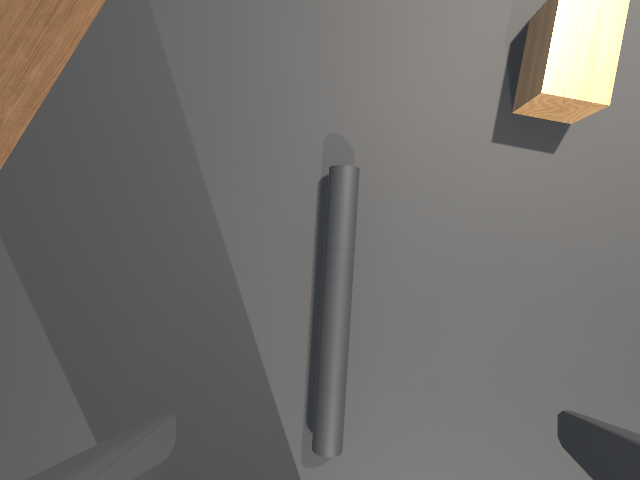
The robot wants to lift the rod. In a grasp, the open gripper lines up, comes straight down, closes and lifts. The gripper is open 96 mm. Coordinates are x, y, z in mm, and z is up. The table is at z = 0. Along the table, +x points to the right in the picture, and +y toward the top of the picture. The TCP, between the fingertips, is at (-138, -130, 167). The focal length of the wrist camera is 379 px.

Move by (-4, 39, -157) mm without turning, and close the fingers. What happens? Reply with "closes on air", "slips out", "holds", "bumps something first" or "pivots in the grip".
holds

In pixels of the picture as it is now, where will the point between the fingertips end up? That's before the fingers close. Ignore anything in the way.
(333, 254)

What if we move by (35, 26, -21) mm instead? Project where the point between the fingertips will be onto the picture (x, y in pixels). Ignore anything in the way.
(472, 309)

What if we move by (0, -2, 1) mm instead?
(366, 435)

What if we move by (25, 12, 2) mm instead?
(467, 384)

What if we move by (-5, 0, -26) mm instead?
(339, 385)
